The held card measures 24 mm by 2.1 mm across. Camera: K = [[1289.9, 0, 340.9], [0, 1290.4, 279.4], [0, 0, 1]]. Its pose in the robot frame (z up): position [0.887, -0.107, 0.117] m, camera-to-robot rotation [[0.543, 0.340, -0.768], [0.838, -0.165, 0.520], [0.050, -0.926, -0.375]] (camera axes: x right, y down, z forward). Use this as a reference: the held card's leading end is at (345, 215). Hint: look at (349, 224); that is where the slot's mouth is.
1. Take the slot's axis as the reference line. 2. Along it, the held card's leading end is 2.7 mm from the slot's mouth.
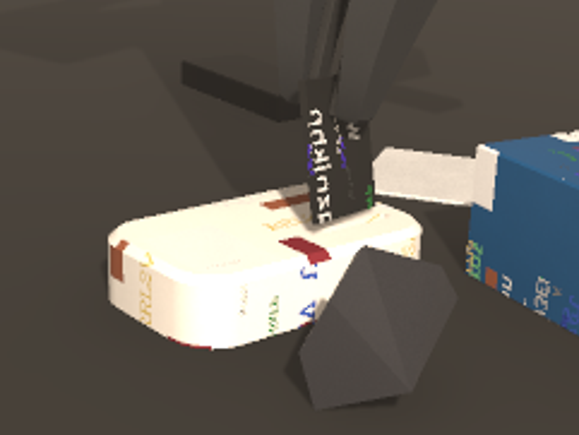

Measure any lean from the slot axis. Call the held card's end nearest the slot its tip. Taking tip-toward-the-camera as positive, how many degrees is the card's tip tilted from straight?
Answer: 11 degrees

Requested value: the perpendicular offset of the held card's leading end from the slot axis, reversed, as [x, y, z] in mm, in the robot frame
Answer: [-0.7, 1.9, 0.0]

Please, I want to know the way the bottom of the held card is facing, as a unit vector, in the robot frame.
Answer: [0.23, 0.02, -0.97]

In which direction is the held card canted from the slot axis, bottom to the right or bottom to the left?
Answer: right

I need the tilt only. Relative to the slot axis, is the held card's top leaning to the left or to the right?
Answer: left

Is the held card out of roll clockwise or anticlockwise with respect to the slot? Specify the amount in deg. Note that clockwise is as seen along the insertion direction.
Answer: anticlockwise, 15°

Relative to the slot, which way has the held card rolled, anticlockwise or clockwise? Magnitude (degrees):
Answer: anticlockwise, 15°
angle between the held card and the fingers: 20°
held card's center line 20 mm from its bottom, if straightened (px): (349, 131)
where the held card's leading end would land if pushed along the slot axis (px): (344, 226)
